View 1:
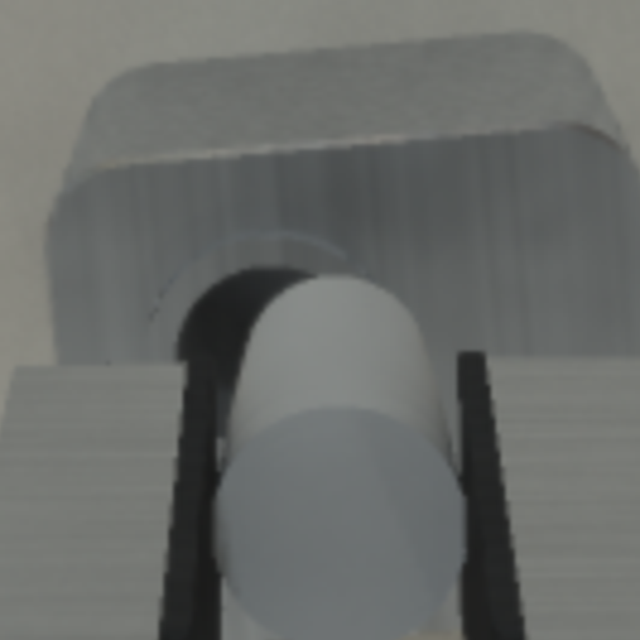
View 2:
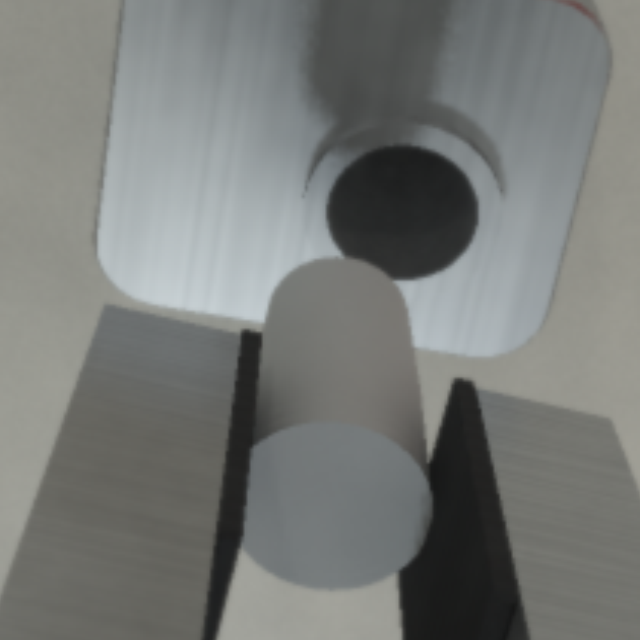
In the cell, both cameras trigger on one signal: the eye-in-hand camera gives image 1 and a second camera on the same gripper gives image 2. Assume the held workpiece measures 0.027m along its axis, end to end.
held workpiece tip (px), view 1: [336, 363]
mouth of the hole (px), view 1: [271, 360]
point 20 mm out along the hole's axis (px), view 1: [265, 467]
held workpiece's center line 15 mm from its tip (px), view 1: [337, 449]
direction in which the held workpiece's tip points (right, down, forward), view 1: [0.02, -0.09, 1.00]
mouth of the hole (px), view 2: [402, 214]
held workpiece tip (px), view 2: [337, 318]
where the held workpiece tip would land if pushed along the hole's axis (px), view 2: [341, 245]
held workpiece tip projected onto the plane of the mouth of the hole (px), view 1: [334, 297]
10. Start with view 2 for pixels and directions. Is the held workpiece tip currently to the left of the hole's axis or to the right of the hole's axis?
left
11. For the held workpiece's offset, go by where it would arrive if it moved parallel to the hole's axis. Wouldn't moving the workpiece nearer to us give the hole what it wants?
Yes
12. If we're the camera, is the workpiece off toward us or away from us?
away from us
